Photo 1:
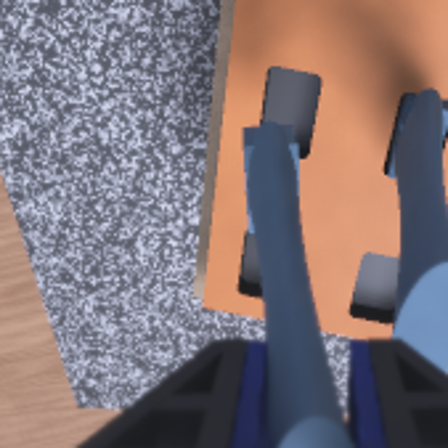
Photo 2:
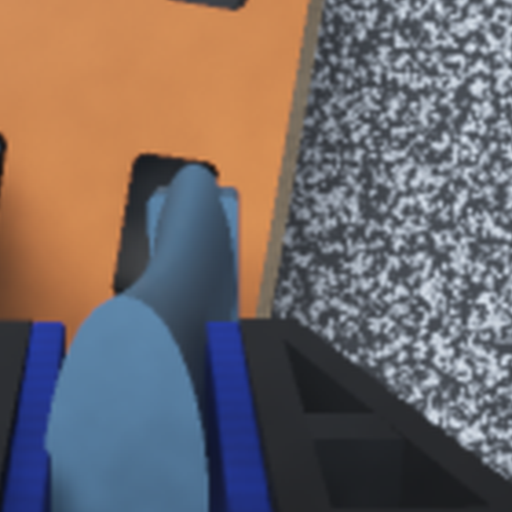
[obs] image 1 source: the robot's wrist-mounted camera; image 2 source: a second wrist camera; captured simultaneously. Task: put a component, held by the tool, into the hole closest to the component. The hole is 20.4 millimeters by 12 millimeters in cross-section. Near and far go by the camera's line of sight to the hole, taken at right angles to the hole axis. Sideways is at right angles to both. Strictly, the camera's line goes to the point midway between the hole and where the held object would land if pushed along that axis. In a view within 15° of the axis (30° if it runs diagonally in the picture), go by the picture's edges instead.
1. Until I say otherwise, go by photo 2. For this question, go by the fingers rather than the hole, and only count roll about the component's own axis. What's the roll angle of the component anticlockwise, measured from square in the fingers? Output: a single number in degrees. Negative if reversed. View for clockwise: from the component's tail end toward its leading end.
0

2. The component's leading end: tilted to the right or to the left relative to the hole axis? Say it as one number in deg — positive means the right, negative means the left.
13

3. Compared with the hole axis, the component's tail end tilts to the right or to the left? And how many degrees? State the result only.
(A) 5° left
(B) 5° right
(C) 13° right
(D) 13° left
D

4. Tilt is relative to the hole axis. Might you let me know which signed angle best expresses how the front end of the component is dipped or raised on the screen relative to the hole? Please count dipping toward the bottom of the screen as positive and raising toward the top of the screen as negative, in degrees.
+2°

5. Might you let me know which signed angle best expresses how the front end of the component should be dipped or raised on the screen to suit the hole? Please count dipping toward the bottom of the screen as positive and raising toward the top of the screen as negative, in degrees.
-2°

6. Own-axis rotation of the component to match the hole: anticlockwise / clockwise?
Clockwise
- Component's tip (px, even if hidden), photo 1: x=269, y=167
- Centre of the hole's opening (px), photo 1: x=288, y=114
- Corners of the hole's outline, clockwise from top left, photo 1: x=267, y=64, x=323, y=75, x=308, y=160, x=256, y=150
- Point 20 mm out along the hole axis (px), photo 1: x=274, y=151
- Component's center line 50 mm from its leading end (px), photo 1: x=294, y=348
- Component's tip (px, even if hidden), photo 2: x=197, y=262
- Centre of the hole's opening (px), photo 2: x=165, y=230
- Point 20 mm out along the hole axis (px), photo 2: x=189, y=263
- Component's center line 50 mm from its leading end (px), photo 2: x=160, y=390
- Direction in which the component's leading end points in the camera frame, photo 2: [0.10, -0.05, 0.99]
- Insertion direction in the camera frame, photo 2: [-0.13, -0.09, 0.99]
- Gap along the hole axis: 24 mm
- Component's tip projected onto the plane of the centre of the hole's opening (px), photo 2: x=166, y=222
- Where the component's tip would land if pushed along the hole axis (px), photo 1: x=288, y=119
